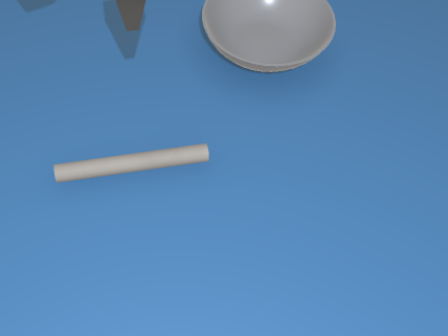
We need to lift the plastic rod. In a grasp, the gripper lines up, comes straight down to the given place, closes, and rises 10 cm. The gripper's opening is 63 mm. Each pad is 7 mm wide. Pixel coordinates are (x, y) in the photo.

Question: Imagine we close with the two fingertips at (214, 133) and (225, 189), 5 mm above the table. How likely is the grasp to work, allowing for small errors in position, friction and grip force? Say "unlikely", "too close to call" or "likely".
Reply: unlikely
